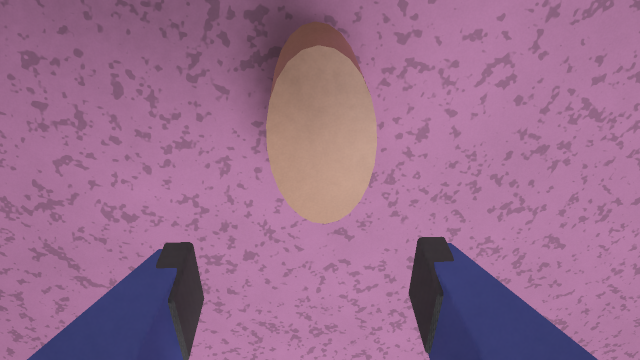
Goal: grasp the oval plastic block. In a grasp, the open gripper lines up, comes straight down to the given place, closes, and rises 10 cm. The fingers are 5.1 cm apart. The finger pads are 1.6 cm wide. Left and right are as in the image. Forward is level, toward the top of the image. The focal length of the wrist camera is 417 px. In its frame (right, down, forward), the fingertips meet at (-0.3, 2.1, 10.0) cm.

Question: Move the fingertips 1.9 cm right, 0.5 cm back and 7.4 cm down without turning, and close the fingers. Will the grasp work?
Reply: No.
